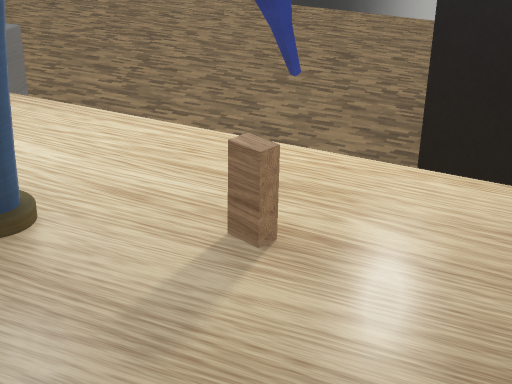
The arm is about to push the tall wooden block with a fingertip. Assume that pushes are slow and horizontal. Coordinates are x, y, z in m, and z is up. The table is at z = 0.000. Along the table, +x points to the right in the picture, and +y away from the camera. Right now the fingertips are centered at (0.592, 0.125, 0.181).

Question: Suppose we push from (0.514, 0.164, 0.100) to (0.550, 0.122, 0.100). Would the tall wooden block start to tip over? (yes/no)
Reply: yes
